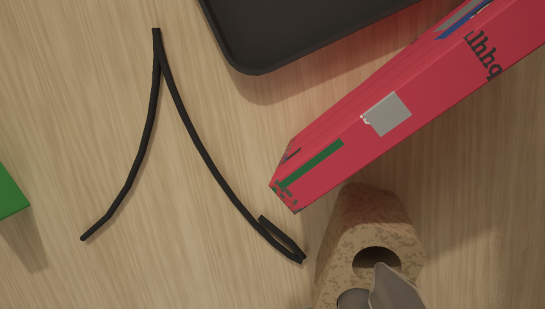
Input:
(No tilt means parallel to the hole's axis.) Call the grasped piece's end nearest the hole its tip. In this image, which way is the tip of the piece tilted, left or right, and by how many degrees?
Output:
Left, 9 degrees
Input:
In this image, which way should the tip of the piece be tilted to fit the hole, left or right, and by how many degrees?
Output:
Right, 9 degrees
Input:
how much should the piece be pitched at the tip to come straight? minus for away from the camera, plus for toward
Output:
-4°
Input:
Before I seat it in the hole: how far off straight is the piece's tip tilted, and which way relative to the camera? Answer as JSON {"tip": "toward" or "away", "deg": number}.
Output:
{"tip": "toward", "deg": 4}
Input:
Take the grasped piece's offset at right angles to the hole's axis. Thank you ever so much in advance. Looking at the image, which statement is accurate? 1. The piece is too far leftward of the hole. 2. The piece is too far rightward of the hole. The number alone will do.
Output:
2
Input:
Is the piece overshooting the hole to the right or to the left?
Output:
right
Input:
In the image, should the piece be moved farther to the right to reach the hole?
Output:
No
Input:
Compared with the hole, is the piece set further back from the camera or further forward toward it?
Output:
Further forward
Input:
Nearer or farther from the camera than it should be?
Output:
nearer
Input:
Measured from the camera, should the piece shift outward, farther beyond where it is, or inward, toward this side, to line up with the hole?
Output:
Outward
